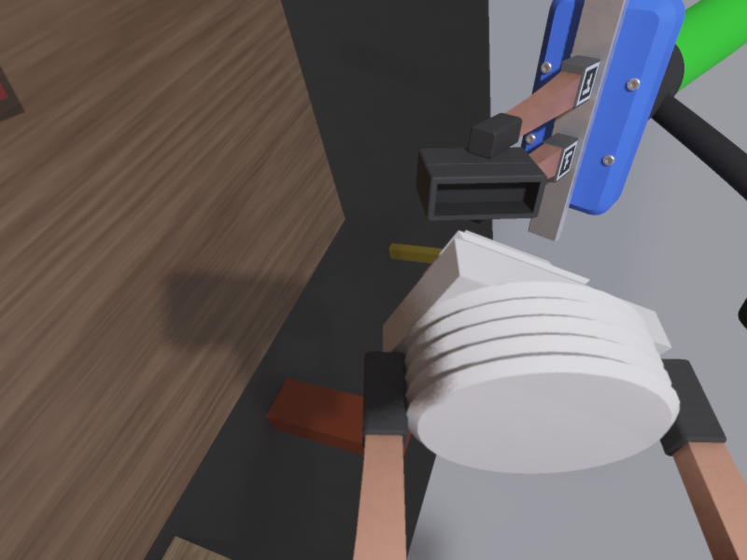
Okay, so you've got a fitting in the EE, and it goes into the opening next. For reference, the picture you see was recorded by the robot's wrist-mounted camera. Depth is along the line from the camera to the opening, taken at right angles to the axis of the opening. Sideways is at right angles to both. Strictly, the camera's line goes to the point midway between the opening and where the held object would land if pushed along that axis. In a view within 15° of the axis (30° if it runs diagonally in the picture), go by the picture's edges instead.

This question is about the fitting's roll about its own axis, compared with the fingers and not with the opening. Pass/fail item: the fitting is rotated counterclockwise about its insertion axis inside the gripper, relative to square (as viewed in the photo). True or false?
False
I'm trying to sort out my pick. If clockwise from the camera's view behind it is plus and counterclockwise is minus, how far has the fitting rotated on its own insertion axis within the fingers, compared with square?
23°
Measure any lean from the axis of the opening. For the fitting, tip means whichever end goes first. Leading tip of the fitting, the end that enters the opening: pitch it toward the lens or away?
Away
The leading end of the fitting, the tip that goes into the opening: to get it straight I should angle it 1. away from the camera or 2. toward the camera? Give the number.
1
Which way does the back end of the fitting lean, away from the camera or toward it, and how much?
Away from the camera, 7 degrees.
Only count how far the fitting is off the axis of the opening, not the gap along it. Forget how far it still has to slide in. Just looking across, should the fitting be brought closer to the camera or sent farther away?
closer
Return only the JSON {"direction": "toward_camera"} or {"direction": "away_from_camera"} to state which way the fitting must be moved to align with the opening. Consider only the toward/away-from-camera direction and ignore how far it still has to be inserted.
{"direction": "toward_camera"}
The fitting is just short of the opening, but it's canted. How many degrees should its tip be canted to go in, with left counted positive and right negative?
+11°
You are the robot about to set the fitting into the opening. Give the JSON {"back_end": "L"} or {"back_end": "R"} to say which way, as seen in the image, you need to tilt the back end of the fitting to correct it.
{"back_end": "R"}
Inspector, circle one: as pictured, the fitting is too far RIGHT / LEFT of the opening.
Left
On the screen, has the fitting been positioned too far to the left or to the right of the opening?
It has been positioned too far to the left.
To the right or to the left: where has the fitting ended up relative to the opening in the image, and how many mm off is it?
To the left, 4.1 mm
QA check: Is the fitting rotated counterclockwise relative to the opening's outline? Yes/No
No
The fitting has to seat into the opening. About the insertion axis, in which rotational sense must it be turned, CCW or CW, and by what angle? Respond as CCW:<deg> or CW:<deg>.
CCW:23
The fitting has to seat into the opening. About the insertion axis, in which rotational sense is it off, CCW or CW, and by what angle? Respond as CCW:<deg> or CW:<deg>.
CW:23
